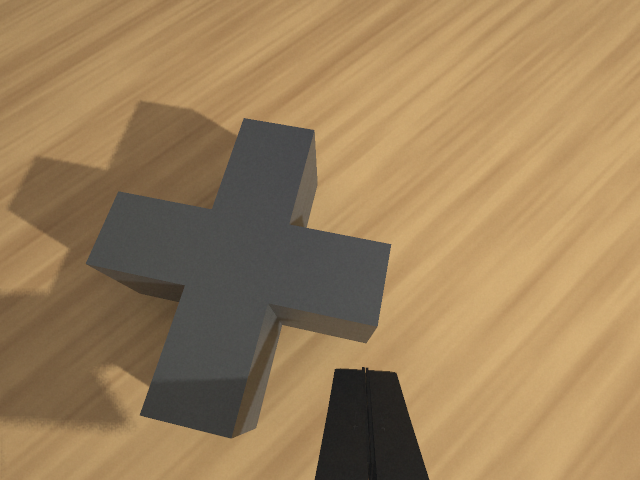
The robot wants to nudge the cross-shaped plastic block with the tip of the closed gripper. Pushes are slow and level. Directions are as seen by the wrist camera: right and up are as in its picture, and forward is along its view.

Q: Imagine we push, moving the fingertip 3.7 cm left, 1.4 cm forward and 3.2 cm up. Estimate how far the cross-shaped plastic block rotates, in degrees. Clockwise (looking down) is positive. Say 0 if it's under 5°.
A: 0

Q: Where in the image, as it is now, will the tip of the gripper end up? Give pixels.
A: (229, 250)
